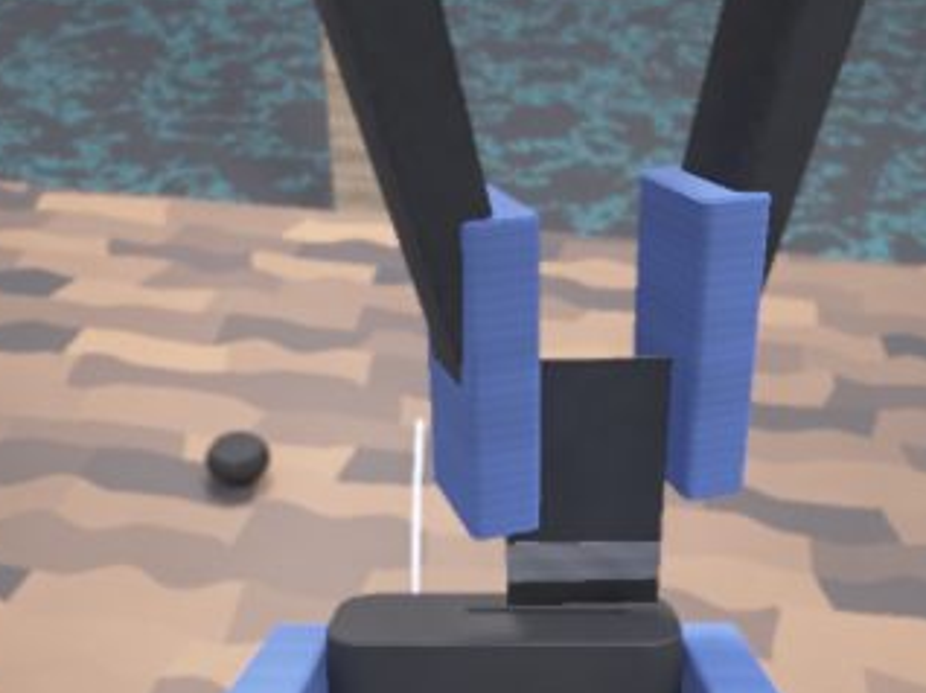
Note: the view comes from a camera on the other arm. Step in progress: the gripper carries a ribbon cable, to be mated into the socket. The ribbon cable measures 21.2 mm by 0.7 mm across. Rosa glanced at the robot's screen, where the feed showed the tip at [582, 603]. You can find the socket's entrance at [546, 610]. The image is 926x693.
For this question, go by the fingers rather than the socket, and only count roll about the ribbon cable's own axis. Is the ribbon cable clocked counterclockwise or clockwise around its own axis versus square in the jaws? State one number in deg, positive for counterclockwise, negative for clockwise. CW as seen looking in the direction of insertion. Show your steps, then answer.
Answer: Across its tip, its midline runs from [508, 604] to [656, 601]
Square in the fingers, that would run from [512, 618] to [649, 588]
So it's rolled about 18° clockwise
So: -18

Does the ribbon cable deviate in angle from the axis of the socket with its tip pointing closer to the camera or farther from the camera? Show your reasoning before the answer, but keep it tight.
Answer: If it were straight, the ribbon cable would be seen about 72° from end-on
It's seen about 56° from end-on
Its rear end leans 72 - 56 = 16° closer to the camera, so its tip points farther from the camera
So: Farther

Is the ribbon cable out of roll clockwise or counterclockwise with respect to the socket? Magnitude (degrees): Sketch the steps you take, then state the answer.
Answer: Across its tip, its midline runs from [508, 604] to [656, 601]
Matched to the socket, that would run from [508, 603] to [656, 602]
So it's rolled about 2° counterclockwise
So: Counterclockwise, 2°
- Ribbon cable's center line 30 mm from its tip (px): [586, 406]
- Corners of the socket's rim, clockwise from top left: [467, 608], [625, 608], [626, 611], [466, 611]
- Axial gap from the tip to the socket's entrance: 0.7 mm
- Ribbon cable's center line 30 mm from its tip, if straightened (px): [584, 390]
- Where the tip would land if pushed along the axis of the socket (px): [582, 608]
